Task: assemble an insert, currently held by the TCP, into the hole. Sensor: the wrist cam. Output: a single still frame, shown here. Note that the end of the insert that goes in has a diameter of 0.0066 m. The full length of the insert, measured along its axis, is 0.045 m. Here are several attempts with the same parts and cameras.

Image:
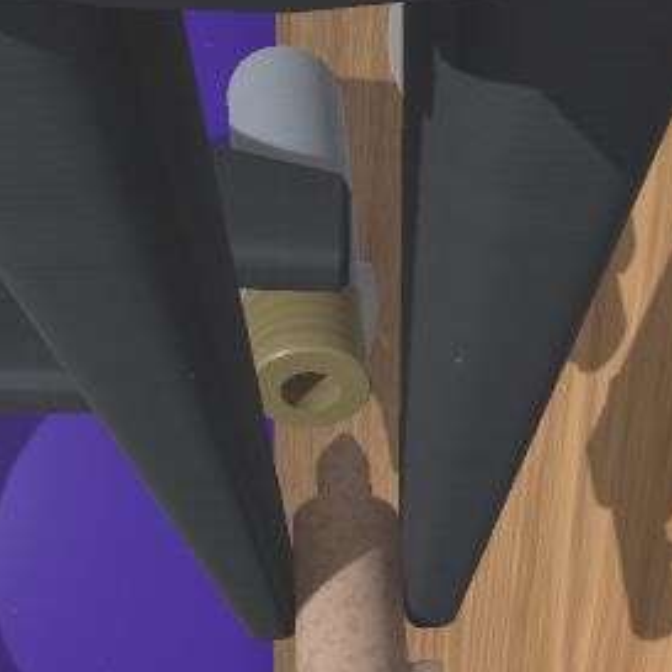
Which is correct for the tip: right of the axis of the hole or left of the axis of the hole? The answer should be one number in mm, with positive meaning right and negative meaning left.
3.4
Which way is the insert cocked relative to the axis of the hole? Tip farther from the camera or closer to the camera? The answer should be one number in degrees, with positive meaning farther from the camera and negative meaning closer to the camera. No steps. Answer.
0
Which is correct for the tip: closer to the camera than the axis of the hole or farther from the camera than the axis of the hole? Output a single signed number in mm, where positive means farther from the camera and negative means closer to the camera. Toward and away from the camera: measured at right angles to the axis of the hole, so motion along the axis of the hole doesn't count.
0.6
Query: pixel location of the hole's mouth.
(310, 392)

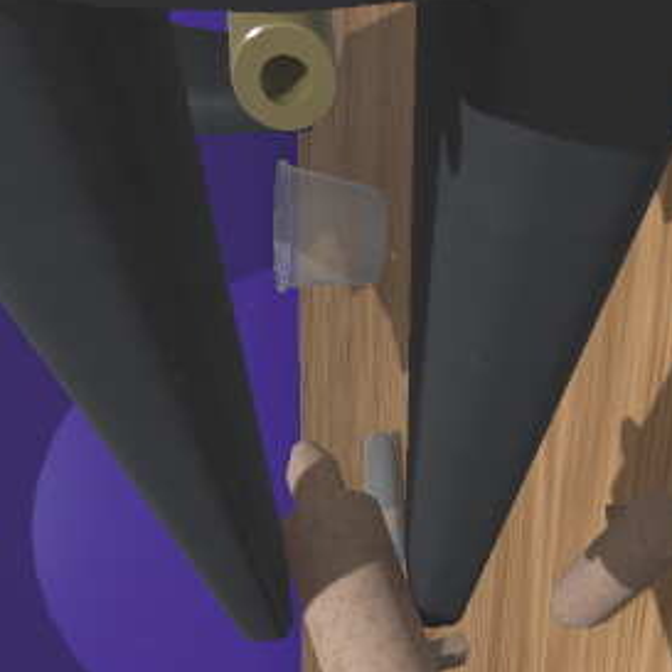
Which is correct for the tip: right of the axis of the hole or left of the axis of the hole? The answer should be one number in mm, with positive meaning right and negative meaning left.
-1.3
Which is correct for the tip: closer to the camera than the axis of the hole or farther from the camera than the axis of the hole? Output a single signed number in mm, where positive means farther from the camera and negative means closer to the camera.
-1.1
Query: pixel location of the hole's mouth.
(285, 81)

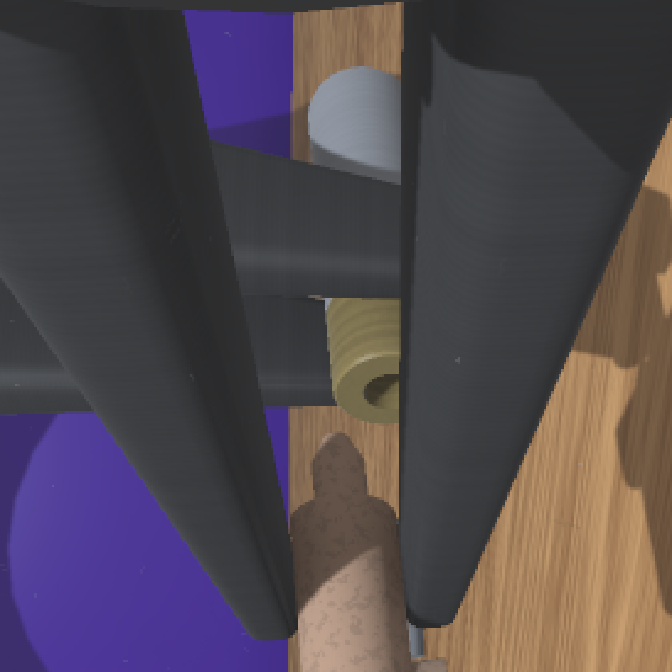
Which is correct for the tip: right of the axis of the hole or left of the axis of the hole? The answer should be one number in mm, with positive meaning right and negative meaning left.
-7.7
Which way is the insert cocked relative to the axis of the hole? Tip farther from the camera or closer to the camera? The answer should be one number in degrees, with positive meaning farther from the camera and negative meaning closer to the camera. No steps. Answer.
0
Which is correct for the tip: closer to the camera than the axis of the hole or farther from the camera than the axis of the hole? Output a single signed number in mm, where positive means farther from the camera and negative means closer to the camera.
-7.5
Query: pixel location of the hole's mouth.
(391, 391)

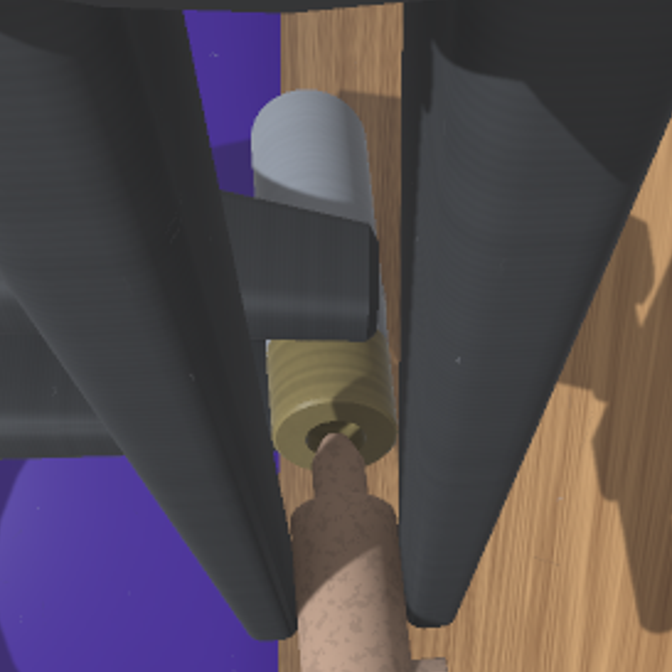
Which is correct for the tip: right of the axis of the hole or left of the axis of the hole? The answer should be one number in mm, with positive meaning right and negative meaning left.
0.0
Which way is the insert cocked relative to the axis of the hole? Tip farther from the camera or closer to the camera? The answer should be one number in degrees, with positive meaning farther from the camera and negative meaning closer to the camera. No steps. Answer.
0
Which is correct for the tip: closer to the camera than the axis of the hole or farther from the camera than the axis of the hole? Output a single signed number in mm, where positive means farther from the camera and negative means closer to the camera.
0.0
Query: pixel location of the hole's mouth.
(336, 439)

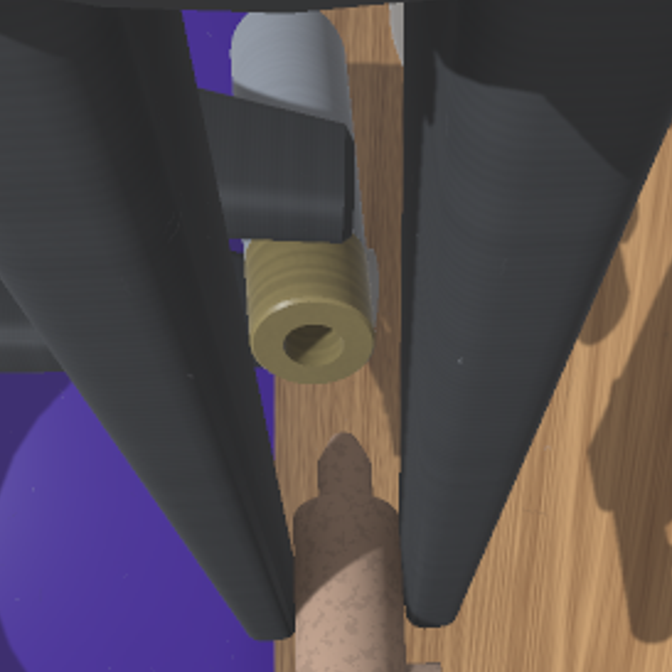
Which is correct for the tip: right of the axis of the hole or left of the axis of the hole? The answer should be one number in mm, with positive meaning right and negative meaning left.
2.7
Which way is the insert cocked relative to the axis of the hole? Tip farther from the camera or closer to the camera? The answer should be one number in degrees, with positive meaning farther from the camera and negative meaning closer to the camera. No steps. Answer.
0
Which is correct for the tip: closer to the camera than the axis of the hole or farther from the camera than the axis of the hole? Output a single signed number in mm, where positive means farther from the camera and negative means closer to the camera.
2.1
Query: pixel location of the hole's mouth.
(313, 345)

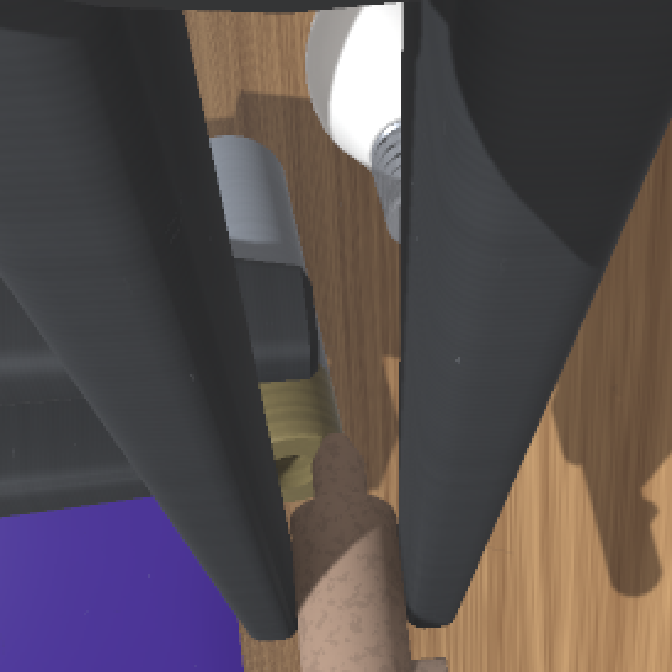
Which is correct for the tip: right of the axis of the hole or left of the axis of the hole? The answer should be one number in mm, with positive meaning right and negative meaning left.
6.4
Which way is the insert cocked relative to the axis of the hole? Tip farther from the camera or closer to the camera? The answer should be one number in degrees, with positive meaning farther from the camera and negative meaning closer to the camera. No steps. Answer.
1
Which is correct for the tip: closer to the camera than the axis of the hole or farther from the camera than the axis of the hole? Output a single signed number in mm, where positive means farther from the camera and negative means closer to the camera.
-5.7
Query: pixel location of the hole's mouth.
(291, 472)

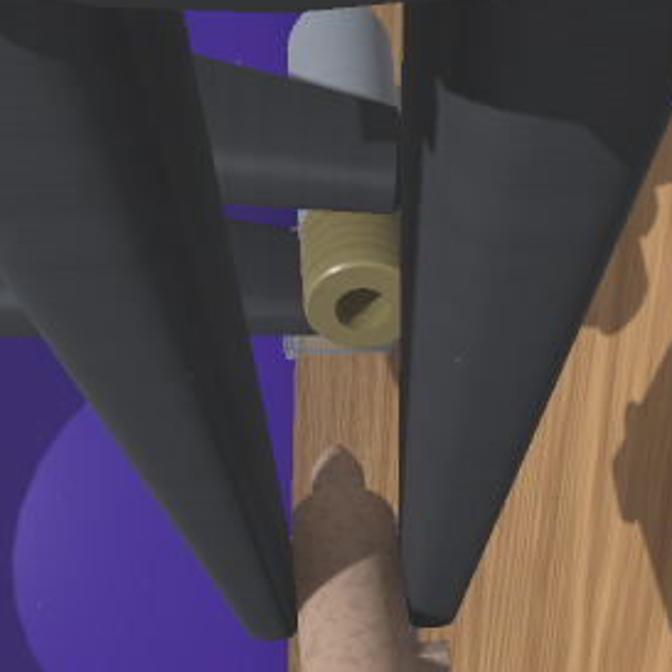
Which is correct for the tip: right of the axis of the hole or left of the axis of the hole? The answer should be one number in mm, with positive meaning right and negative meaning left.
-5.1
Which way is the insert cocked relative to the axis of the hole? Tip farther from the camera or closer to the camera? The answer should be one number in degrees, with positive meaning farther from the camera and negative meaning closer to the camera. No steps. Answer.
9
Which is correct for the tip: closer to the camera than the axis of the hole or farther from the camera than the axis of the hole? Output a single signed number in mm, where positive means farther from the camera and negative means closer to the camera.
-0.7
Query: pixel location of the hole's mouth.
(362, 309)

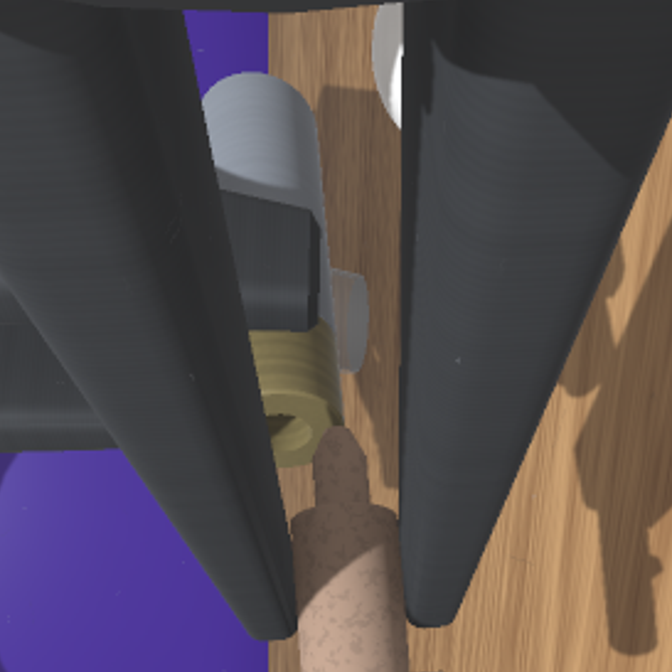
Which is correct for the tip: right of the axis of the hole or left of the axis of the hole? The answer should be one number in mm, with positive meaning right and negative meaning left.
6.8
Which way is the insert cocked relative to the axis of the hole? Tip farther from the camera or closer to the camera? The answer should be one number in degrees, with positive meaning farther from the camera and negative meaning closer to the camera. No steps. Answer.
-11
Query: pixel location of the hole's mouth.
(280, 433)
